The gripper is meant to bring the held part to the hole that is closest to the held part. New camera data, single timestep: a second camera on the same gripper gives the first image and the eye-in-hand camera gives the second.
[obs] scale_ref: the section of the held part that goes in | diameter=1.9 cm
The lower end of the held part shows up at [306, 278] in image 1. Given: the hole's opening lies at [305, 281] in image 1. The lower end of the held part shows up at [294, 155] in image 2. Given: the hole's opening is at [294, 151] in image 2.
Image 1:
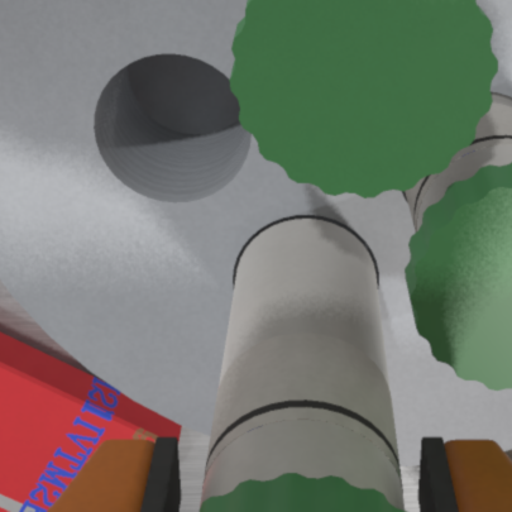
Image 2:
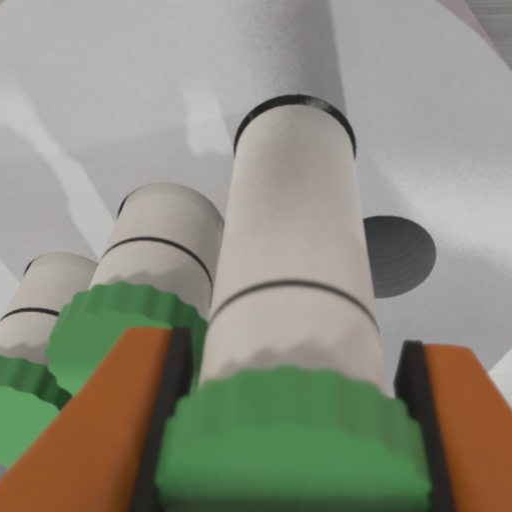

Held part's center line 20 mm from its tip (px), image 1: [304, 359]
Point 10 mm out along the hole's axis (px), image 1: [306, 318]
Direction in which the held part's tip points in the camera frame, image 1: [0.01, -0.41, 0.91]
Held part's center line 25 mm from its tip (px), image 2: [293, 250]
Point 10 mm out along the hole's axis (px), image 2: [293, 184]
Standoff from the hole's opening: 0.3 mm
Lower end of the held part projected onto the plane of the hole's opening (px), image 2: [294, 154]
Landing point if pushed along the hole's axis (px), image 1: [306, 277]
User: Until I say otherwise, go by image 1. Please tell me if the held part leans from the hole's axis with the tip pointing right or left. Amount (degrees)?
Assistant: 1° right
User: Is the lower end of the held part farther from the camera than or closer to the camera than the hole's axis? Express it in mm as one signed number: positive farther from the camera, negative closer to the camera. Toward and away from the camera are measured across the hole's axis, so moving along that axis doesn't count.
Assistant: -0.6
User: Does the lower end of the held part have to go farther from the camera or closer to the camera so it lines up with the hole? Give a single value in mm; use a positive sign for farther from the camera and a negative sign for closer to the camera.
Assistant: 0.6
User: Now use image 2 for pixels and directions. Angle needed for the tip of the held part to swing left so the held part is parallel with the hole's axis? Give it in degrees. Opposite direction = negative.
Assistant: -1
